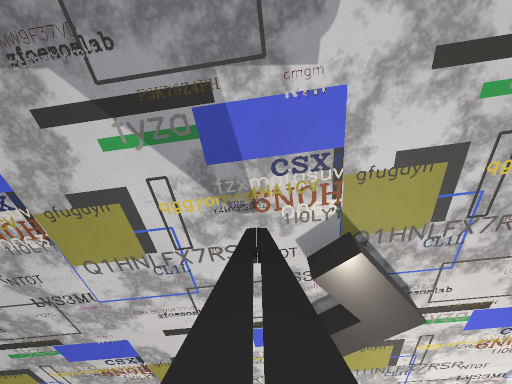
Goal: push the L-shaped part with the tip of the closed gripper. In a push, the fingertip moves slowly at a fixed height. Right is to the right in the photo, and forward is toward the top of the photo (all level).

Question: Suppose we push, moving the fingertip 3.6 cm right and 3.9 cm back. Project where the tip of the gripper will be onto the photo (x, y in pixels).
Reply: (317, 283)

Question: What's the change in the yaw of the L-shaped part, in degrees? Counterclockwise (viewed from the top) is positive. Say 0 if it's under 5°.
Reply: 0
